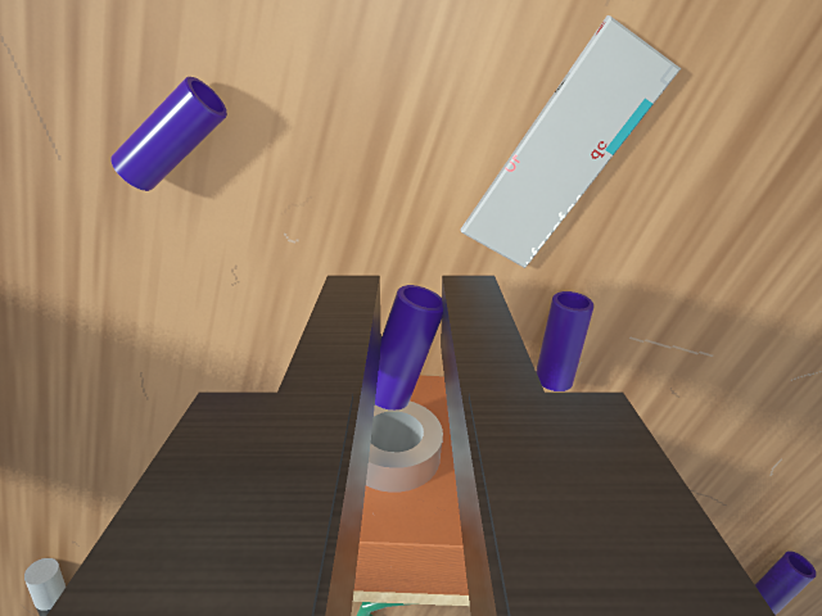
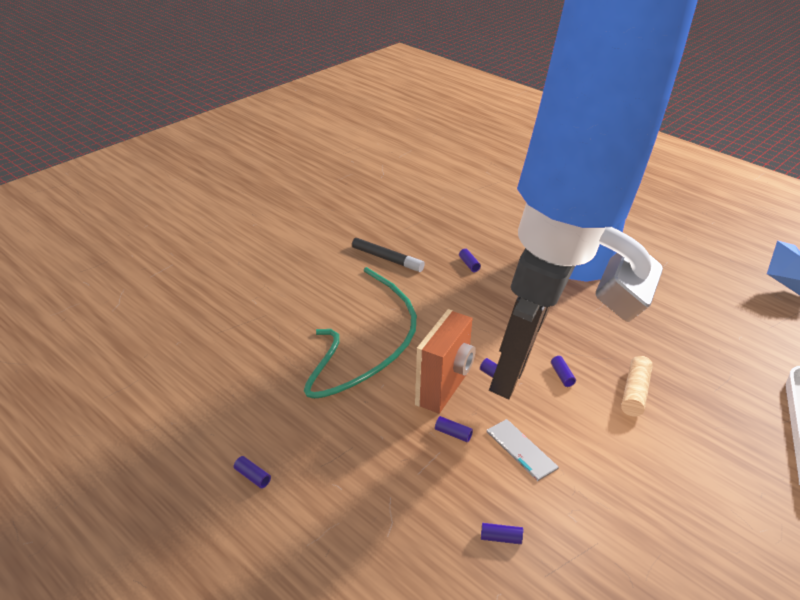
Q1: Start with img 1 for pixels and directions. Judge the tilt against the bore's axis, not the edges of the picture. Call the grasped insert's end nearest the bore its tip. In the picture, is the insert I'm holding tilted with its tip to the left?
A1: Yes
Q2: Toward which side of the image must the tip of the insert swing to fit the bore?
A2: Right
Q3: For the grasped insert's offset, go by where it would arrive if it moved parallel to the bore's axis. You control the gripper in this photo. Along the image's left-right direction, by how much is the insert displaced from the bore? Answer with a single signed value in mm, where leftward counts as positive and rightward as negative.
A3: +2.6 mm
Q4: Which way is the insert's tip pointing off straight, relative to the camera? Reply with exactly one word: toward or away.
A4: toward
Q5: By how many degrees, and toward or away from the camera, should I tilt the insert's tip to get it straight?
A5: 3 degrees, away from the camera.
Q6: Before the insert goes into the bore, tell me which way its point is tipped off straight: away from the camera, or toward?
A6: Toward
